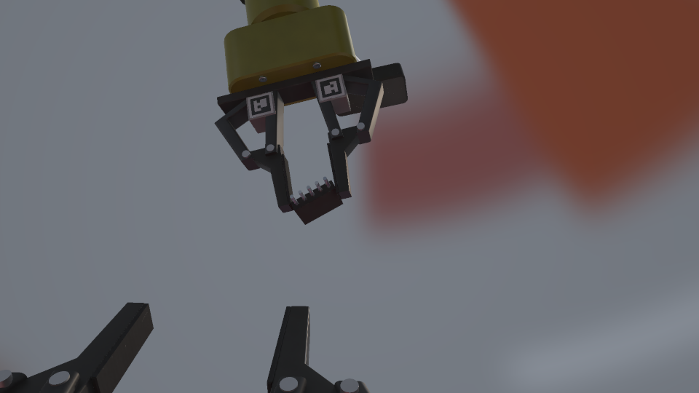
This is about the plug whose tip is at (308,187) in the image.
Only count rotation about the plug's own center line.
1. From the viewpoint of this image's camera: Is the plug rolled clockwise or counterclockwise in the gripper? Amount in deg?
counterclockwise, 17°

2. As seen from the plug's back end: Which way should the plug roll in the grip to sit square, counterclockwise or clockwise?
counterclockwise

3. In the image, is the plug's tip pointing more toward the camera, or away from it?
toward
